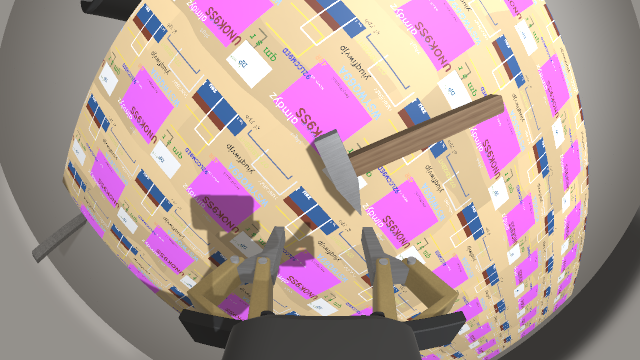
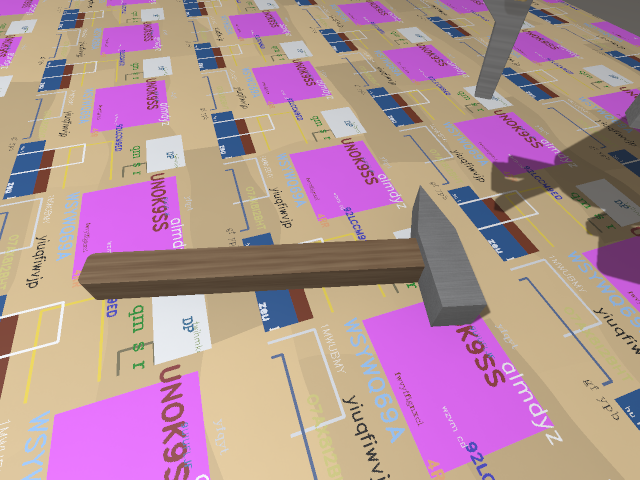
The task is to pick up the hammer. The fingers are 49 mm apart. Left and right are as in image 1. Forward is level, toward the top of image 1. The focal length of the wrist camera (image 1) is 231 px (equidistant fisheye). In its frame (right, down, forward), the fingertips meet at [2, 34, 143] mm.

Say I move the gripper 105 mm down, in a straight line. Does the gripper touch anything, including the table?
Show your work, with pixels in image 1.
Path of the gripper's tip: [323, 234] to [323, 176]
Height above the table: 109 mm to 4 mm
After 86 mm, a finger hits the hammer at [349, 178].
Answer: Yes.

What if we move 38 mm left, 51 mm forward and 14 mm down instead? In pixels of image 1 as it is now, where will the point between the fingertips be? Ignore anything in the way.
[262, 150]

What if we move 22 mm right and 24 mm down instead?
[353, 215]

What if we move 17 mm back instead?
[323, 255]

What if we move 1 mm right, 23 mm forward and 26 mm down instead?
[325, 185]

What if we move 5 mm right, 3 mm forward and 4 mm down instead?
[330, 227]

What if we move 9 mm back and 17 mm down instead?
[323, 230]

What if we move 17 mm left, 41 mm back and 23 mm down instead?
[302, 259]

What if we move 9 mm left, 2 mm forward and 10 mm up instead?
[308, 241]
